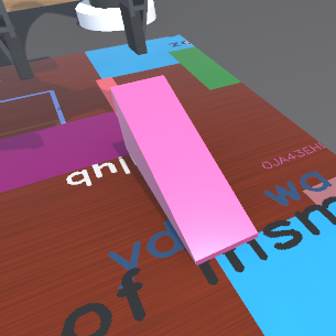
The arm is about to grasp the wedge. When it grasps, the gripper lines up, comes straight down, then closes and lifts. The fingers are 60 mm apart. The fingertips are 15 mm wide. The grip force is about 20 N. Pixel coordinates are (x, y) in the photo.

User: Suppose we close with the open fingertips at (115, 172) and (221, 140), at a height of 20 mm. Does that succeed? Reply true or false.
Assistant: true
